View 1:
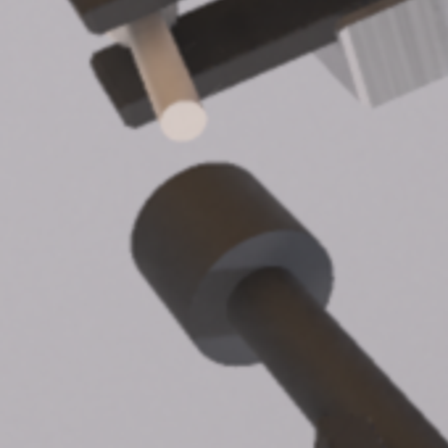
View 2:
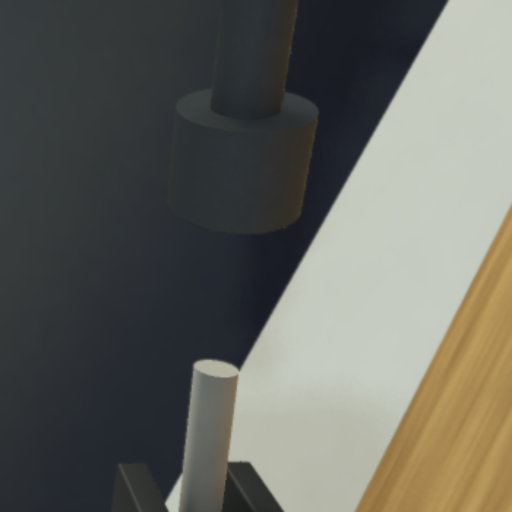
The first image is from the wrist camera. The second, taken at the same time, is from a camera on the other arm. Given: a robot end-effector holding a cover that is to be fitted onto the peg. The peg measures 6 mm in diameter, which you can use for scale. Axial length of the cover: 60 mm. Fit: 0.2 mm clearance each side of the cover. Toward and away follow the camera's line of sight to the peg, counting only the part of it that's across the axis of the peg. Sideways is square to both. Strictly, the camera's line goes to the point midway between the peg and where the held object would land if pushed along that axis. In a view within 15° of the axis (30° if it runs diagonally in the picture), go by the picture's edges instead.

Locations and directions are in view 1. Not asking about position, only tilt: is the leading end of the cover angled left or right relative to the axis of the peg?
left

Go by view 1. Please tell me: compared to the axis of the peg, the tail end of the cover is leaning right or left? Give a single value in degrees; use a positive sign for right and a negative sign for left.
14.3
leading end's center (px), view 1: (197, 225)
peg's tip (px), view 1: (183, 121)
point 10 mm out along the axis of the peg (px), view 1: (200, 161)
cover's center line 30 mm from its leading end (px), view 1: (344, 395)
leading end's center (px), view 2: (232, 205)
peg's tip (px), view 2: (216, 368)
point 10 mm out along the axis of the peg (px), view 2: (223, 303)
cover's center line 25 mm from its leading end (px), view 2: (255, 28)
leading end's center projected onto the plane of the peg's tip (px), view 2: (214, 359)
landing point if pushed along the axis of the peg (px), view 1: (159, 122)
